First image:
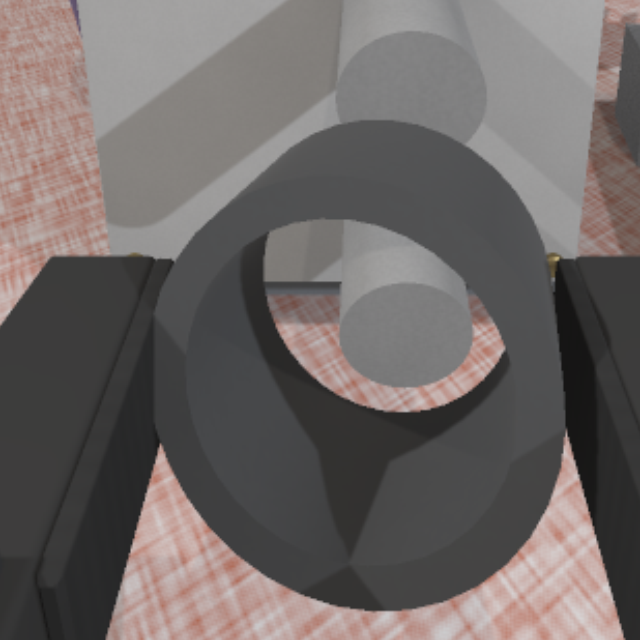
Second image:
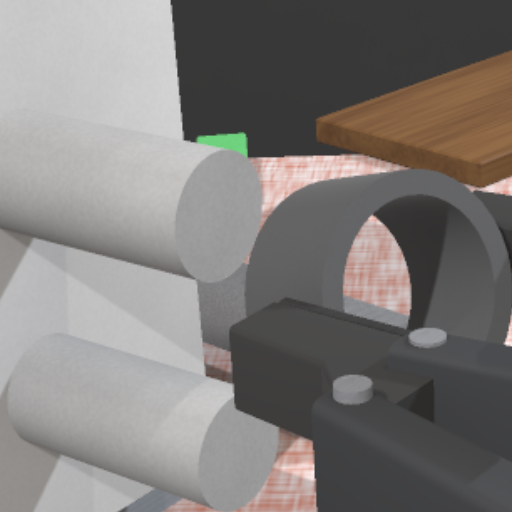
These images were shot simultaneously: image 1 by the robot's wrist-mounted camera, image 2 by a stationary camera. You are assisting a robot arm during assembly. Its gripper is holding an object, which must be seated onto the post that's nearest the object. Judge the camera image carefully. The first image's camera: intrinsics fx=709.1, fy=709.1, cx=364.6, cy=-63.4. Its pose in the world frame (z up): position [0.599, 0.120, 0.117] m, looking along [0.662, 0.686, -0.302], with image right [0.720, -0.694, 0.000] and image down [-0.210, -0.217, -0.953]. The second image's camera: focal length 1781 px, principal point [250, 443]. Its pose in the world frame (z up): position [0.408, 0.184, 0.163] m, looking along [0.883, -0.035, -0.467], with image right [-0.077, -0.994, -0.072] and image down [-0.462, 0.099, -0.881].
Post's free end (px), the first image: [411, 100]
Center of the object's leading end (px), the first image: [385, 281]
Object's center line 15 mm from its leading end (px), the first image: [352, 366]
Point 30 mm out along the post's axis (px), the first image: [431, 267]
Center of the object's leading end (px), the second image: [339, 296]
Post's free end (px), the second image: [219, 216]
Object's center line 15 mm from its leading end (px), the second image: [406, 293]
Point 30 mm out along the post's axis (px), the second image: [381, 253]
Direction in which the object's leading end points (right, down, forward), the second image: [-0.56, -0.05, 0.83]
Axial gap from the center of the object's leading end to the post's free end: 25 mm
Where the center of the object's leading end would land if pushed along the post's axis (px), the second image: [205, 262]
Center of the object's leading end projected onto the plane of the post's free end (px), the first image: [380, 138]
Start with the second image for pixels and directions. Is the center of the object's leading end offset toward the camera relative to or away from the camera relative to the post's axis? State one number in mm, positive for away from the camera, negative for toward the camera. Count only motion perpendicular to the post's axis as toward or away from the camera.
-1
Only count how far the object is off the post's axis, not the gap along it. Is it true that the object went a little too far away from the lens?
No
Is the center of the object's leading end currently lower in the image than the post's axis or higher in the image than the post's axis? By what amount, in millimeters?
Lower, 7 mm
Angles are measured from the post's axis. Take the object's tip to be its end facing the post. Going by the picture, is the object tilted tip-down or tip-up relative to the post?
tip-down
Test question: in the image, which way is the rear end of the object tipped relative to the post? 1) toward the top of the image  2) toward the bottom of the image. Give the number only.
1
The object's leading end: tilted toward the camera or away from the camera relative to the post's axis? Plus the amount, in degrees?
Away, 19°
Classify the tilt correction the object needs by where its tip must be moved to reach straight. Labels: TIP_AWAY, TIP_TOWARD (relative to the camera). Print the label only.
TIP_TOWARD
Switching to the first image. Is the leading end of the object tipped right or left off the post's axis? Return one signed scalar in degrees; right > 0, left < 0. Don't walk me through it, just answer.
11
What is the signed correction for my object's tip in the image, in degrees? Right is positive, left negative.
-11°
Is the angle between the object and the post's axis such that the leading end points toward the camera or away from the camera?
Away
